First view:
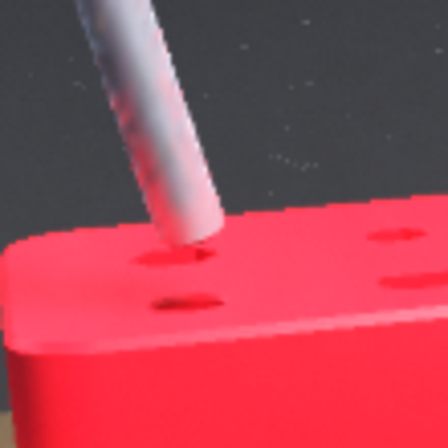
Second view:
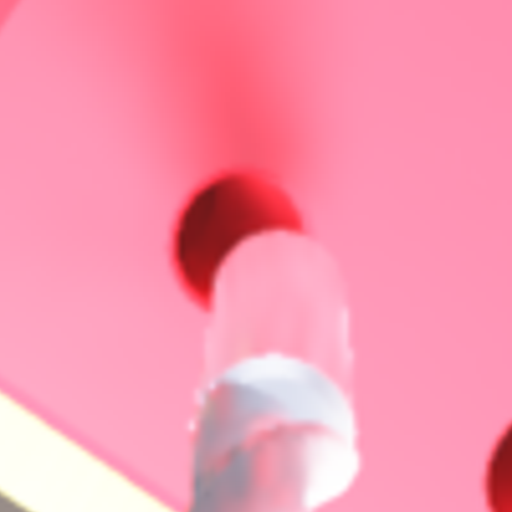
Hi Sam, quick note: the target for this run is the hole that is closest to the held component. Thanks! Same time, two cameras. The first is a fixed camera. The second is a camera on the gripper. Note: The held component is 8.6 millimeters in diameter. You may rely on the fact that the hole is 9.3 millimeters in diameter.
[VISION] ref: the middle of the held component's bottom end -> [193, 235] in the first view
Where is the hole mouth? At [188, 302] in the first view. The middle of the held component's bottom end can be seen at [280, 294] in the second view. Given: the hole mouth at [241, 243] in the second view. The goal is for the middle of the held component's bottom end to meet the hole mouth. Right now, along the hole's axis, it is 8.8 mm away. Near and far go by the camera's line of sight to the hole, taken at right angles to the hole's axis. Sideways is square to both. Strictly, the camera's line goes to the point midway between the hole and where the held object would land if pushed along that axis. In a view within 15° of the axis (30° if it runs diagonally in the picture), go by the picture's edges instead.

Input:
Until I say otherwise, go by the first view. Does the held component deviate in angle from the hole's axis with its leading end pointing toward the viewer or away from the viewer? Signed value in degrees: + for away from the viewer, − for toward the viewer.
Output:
11.9
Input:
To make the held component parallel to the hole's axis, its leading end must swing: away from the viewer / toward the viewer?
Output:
toward
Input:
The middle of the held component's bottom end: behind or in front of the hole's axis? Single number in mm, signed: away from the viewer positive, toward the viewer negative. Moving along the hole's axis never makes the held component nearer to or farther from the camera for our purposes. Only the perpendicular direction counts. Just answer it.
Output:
-1.6
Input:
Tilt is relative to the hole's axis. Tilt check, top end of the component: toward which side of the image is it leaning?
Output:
Left
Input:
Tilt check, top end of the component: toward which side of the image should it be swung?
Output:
Right
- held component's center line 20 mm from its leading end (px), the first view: [144, 92]
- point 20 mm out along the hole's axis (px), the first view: [173, 146]
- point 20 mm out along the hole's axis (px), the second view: [330, 289]
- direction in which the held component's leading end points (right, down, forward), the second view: [0.03, -0.31, 0.95]
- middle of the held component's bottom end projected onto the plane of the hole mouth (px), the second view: [243, 274]
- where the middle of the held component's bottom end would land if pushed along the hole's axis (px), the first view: [200, 304]
